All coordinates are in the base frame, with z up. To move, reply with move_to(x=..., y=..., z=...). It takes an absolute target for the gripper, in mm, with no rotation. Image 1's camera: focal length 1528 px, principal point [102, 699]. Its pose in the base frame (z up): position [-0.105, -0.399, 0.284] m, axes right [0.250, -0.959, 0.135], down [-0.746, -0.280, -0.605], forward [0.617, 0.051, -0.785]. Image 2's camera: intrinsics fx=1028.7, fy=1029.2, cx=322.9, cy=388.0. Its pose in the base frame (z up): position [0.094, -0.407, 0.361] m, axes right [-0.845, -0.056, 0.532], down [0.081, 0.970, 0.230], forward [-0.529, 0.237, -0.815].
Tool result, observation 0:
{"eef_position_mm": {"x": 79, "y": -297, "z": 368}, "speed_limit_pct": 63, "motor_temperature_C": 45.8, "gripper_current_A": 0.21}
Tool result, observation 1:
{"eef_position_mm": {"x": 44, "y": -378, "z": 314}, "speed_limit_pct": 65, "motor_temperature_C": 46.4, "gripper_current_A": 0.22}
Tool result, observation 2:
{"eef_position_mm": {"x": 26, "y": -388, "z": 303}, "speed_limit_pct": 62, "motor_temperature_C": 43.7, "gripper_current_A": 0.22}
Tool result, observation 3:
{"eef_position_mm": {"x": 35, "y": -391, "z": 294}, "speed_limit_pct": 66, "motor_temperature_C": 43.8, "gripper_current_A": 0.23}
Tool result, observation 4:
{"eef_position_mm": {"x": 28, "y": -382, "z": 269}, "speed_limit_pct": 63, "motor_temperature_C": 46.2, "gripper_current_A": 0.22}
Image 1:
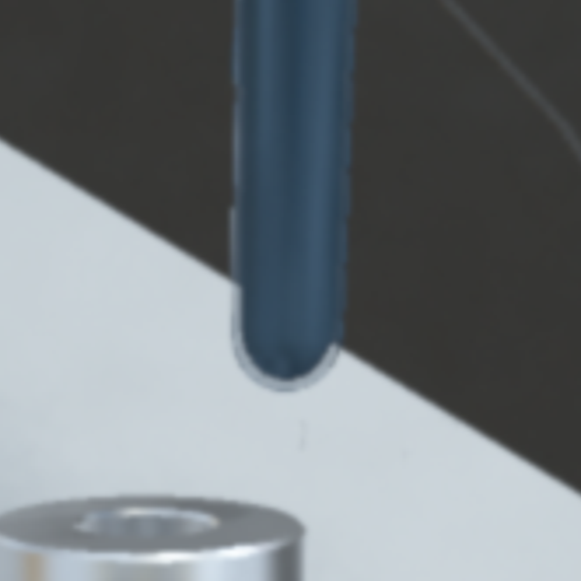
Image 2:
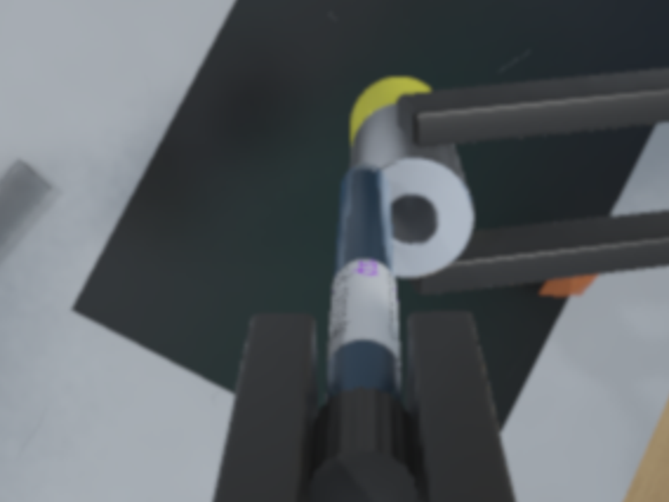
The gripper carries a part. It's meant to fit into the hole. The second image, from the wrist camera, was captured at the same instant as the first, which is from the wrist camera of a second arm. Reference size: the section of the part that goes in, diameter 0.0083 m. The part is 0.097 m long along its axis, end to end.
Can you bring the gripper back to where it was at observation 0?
move_to(x=79, y=-297, z=368)
